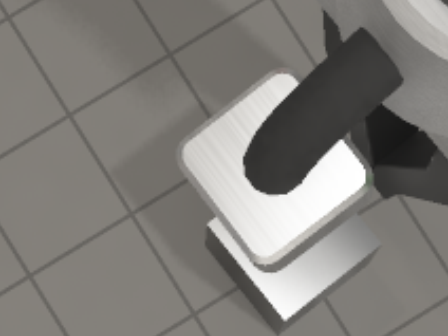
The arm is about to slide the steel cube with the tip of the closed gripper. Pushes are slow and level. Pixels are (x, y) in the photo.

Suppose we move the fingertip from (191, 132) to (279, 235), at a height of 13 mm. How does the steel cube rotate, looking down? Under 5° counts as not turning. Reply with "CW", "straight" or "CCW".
straight
